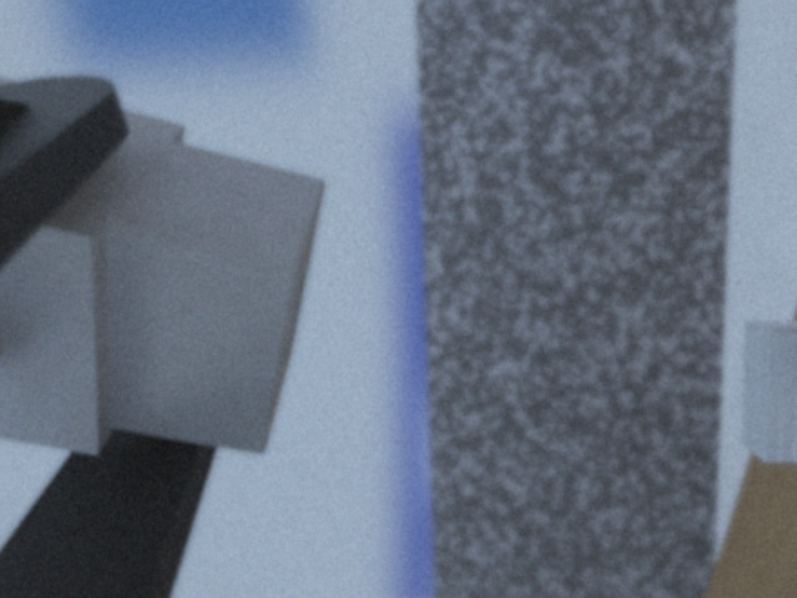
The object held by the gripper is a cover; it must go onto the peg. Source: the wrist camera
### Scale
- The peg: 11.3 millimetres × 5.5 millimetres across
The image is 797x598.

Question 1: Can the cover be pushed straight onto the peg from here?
Not yet. Swing the cover's back end 13° toward the bottom of the picture and 14° to the far side, pivoting on its leading end. Twist it 29° counterclockwise, as seen from its back end. Shift the cover 7.0 mm toward the bottom of the picture and 0.8 mm to the near side. Then push it straight on.
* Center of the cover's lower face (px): (295, 317)
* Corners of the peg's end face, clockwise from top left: (744, 320), (771, 329), (766, 463), (740, 443)
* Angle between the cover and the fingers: 87°
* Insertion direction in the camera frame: [1.00, -0.02, -0.05]
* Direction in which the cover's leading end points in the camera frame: [0.96, 0.22, 0.18]
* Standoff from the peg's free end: 40.5 mm
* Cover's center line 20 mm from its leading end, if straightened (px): (83, 321)
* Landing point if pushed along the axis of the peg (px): (748, 309)
